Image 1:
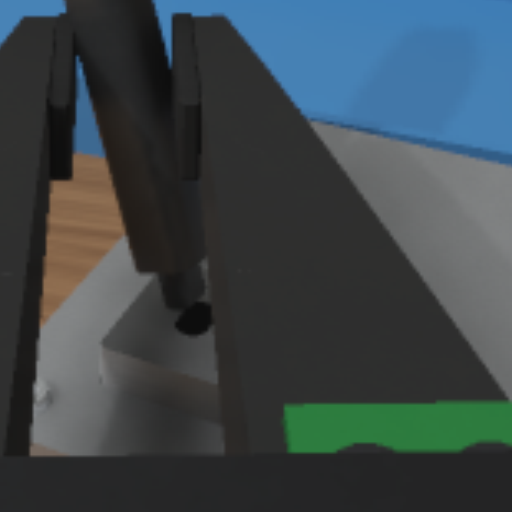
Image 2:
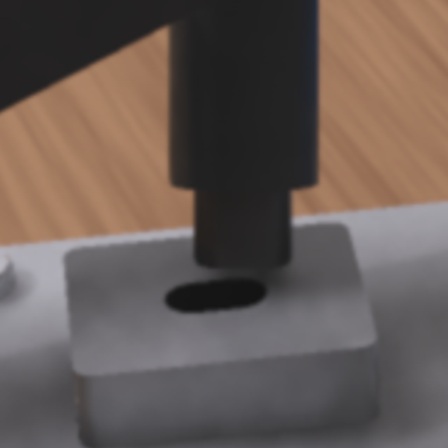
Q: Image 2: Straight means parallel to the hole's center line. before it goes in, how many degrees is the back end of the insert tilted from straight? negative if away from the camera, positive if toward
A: -18°
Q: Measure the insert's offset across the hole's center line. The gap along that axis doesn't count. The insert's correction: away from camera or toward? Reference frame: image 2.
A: Toward the camera.
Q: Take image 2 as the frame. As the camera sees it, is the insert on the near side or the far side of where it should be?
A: the far side
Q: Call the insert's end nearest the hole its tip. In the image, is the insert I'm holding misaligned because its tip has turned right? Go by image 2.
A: No
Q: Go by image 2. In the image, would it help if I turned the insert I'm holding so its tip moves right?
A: Yes
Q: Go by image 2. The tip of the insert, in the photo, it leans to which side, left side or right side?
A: left
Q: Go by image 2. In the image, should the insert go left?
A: Yes
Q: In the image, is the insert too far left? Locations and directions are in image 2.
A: No
